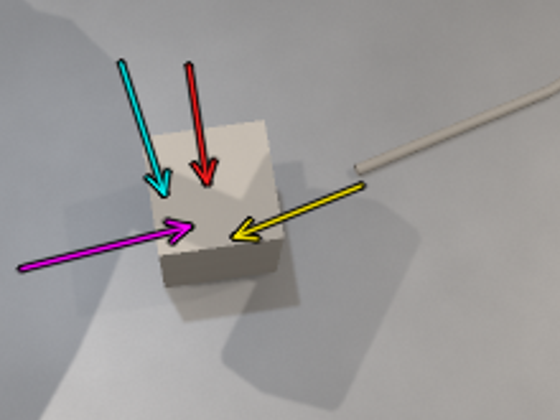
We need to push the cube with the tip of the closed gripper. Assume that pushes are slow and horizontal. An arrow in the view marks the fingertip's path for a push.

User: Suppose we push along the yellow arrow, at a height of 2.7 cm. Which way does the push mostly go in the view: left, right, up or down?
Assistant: left

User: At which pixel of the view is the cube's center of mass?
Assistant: (212, 207)

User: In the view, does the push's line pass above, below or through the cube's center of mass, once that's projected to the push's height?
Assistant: Below it

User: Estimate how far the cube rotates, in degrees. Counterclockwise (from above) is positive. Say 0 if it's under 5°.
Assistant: -37
